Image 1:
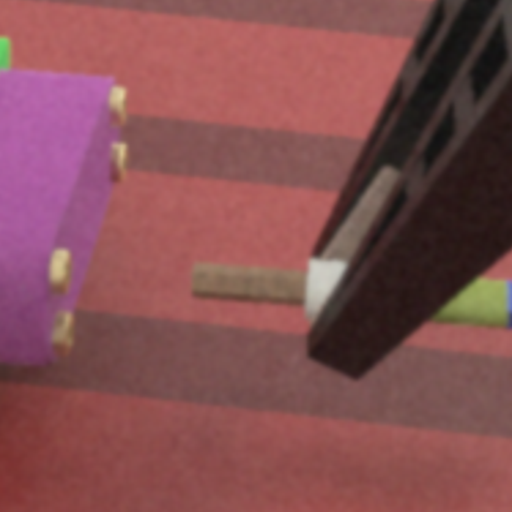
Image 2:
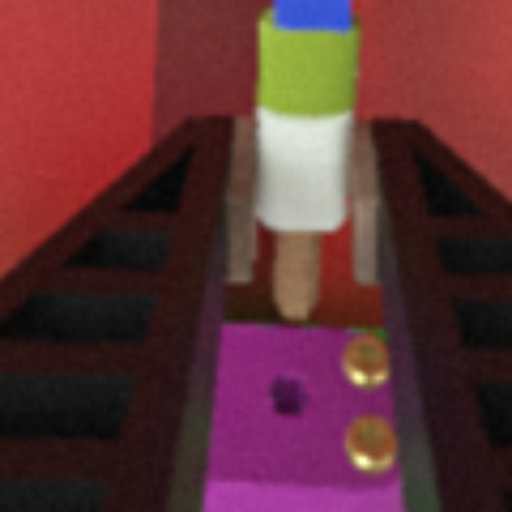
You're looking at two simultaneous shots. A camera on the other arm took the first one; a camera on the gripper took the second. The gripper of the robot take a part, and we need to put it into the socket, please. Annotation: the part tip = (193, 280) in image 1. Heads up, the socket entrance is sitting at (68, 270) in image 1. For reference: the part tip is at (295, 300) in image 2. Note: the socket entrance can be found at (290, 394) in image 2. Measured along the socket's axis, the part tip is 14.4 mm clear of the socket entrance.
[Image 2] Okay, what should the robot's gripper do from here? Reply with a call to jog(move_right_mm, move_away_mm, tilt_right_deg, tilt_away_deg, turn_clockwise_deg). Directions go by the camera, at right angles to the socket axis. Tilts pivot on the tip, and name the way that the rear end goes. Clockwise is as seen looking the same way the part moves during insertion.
jog(0.1, 0.0, 0, 0, 0)
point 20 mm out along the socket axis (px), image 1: (241, 284)
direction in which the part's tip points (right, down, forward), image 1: [-1.00, -0.08, 0.00]
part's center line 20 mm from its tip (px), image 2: (303, 154)
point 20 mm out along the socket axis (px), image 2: (299, 261)
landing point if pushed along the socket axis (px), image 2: (289, 394)
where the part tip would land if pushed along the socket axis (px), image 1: (68, 269)

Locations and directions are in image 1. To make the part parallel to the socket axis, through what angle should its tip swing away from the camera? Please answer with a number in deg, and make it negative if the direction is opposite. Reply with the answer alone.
0
